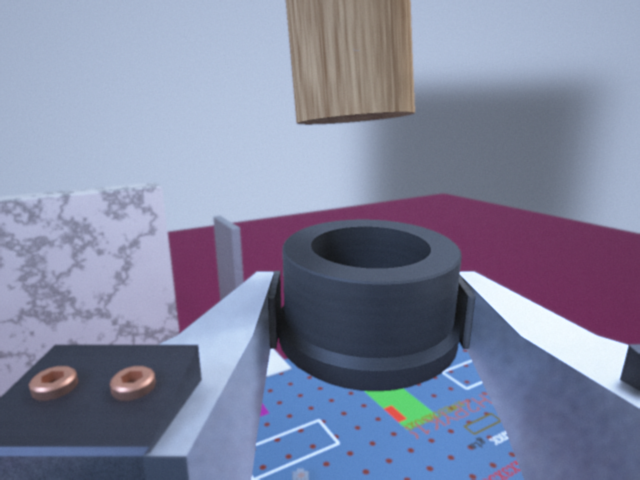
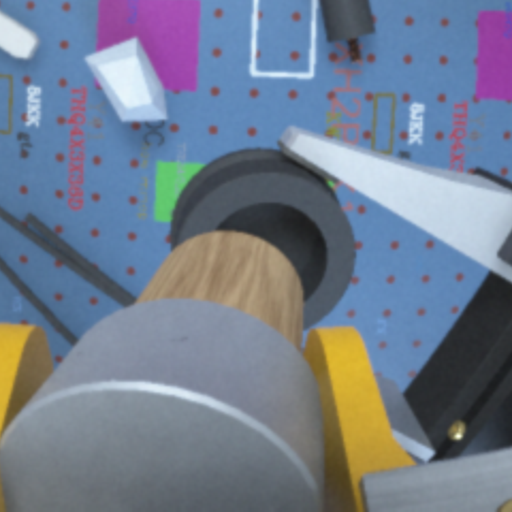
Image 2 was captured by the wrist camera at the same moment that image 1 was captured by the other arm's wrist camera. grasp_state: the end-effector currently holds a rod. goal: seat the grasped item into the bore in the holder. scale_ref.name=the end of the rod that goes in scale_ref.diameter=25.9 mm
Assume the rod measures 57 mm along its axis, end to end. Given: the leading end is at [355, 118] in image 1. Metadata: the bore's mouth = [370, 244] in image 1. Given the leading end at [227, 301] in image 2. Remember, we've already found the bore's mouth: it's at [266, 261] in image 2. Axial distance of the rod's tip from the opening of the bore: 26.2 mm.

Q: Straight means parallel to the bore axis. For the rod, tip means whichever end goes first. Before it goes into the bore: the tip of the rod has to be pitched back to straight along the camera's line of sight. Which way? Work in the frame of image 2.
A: Toward the lens
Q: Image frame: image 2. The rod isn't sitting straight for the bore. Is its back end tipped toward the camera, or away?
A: Toward
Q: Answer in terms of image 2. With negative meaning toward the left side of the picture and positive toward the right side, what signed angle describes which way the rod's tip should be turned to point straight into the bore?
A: -9°
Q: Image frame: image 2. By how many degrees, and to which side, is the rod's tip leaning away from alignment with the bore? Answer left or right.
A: 9 degrees, right
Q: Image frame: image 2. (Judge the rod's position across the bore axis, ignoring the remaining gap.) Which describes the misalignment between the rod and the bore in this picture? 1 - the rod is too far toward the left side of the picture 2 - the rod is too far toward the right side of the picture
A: 1
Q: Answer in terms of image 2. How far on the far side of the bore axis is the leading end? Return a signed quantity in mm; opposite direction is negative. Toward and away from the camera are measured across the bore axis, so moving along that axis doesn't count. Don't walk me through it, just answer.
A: -4.2
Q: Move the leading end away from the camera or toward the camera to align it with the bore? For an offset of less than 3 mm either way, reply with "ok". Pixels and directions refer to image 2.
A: away
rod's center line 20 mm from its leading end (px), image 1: [348, 21]
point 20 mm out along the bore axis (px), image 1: [374, 153]
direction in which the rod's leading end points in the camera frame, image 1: [0.08, 0.98, 0.19]
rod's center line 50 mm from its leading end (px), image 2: [166, 476]
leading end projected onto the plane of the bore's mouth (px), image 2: [220, 253]
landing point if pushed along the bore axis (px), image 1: [352, 231]
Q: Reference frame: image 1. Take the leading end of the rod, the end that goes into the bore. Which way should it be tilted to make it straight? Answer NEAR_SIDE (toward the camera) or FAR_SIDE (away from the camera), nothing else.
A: FAR_SIDE
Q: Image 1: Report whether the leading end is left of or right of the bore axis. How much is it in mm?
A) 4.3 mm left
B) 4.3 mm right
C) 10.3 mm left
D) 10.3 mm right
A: A
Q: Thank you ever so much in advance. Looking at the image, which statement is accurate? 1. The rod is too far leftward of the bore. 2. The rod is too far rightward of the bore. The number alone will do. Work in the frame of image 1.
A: 1
